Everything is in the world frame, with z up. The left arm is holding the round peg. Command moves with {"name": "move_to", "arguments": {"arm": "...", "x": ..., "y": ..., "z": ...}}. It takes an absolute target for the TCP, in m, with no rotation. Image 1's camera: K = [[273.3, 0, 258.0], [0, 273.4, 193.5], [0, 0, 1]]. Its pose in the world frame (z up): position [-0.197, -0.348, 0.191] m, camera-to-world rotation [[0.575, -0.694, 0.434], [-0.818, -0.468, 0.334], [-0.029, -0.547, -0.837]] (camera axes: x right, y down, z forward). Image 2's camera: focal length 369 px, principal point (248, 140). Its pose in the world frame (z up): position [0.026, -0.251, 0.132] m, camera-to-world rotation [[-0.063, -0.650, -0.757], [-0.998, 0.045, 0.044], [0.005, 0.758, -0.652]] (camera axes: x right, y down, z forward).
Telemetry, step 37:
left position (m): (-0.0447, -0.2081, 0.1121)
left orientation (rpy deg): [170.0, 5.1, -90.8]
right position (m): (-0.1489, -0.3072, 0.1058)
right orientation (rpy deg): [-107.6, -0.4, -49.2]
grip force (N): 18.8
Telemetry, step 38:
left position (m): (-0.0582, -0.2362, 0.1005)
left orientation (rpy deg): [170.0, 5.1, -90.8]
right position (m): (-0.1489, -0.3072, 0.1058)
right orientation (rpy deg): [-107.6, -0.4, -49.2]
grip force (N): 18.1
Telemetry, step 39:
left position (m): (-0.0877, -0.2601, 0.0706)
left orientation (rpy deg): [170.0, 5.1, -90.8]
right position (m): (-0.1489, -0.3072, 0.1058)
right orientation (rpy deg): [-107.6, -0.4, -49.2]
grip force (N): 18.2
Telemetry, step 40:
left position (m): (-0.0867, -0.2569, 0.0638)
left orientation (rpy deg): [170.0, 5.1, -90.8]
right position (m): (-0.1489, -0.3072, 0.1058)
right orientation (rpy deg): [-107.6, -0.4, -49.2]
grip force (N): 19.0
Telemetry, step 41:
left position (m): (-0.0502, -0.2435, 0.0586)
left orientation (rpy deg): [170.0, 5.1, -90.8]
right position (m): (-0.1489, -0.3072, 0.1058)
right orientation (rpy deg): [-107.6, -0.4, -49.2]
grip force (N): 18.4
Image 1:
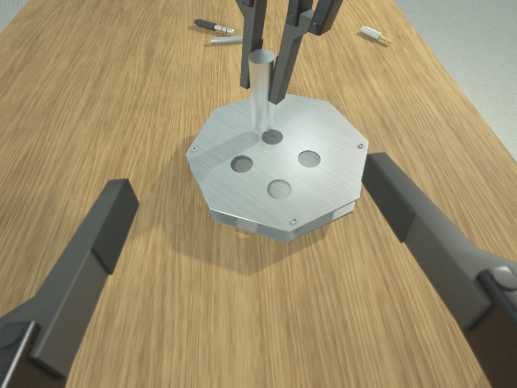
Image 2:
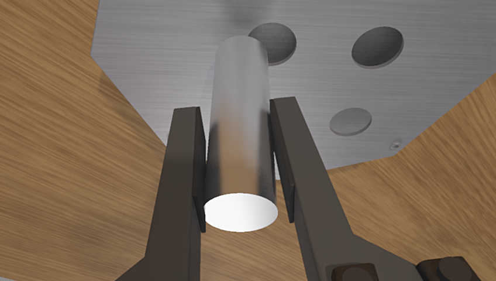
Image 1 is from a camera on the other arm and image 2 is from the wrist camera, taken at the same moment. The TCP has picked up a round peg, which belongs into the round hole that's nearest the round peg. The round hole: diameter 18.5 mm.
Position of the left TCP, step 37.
(-0.0447, -0.2081, 0.1121)

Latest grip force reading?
18.4 N

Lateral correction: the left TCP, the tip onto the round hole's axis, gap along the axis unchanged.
{"name": "move_to", "arguments": {"arm": "left", "x": -0.0514, "y": -0.2540, "z": 0.0586}}
